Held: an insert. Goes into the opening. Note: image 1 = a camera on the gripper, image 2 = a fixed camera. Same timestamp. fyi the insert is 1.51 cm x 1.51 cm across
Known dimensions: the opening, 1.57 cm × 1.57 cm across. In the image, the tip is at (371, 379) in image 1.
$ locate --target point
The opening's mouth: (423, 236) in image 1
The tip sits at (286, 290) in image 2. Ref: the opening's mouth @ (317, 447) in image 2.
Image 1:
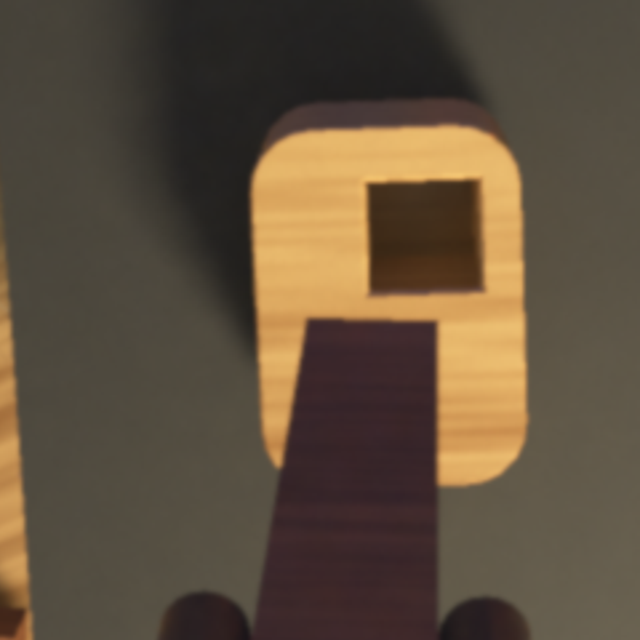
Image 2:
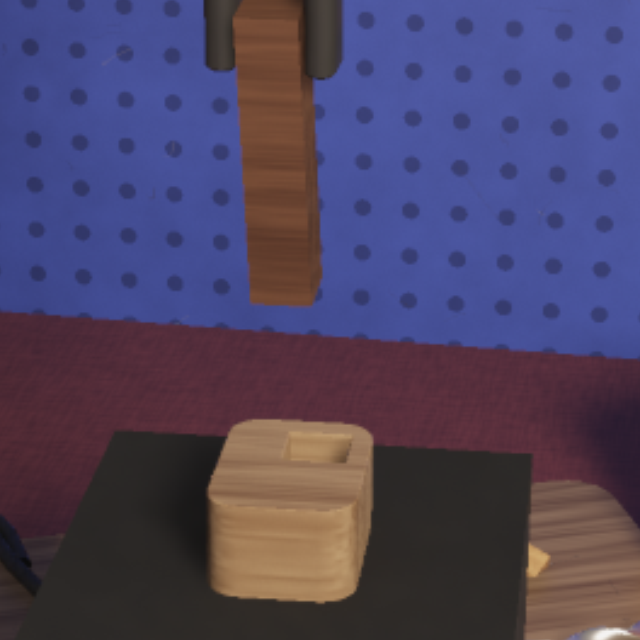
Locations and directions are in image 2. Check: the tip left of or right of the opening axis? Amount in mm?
left, 8 mm
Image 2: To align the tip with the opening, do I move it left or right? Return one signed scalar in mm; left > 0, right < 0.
-8
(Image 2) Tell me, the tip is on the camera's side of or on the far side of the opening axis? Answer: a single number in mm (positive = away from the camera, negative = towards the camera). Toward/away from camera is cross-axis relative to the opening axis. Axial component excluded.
-6
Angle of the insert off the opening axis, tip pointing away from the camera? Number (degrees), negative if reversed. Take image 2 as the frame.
8
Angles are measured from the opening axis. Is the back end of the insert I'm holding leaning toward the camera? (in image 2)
Yes.
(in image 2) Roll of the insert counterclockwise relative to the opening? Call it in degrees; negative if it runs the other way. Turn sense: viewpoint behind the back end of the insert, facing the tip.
-3
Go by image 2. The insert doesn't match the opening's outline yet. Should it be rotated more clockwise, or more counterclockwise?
It should be rotated more counterclockwise.
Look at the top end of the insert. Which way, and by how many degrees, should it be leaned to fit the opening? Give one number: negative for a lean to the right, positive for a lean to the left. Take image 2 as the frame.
-3°
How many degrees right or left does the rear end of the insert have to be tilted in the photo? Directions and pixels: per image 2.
3° right.
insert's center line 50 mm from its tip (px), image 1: (352, 617)
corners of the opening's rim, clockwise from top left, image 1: (364, 182), (478, 178), (481, 289), (368, 293)
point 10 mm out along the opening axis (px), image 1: (424, 252)
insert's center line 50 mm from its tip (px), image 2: (276, 104)
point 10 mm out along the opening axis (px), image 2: (317, 411)
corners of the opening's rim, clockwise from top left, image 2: (290, 432), (351, 435), (344, 462), (282, 458)
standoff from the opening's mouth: 45 mm
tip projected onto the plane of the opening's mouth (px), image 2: (285, 456)
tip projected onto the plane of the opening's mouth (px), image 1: (373, 284)
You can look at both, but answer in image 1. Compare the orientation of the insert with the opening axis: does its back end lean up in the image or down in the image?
down
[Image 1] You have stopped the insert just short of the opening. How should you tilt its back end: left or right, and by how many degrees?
Right, 2°
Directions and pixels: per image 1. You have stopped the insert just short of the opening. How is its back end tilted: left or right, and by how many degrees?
Left, 2°
